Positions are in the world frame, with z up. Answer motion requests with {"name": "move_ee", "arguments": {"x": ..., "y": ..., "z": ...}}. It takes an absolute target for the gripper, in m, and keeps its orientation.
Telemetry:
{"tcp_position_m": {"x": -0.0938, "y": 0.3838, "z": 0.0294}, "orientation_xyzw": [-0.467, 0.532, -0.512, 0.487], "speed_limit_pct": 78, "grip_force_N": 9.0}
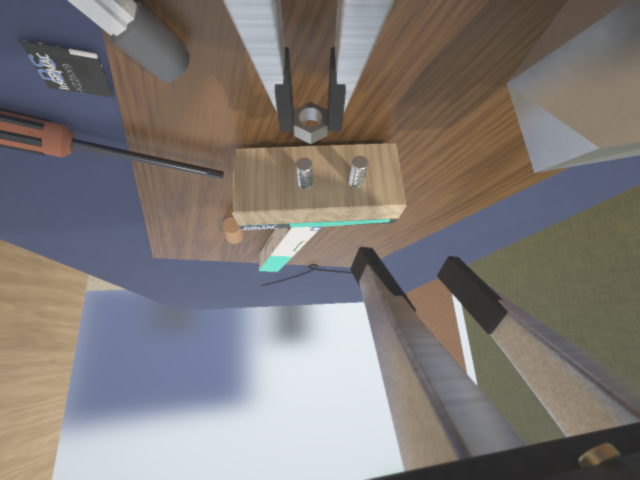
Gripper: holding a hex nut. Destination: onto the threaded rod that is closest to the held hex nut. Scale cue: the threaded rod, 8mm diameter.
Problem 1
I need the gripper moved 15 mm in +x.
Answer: {"name": "move_ee", "arguments": {"x": -0.0788, "y": 0.3838, "z": 0.0294}}

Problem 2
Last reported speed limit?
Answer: 78%
